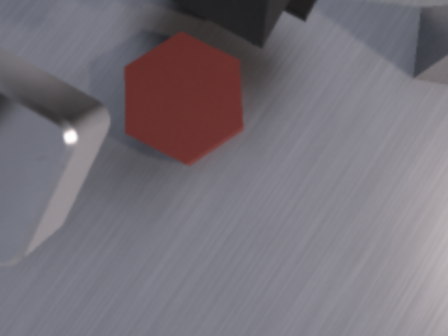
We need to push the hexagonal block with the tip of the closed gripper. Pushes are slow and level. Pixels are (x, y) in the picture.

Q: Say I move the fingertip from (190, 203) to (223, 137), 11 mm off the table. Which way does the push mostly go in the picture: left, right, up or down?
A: up

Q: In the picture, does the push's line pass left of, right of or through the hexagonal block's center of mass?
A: Right of it

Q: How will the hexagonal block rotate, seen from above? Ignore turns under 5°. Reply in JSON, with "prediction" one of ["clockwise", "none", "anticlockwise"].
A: {"prediction": "anticlockwise"}
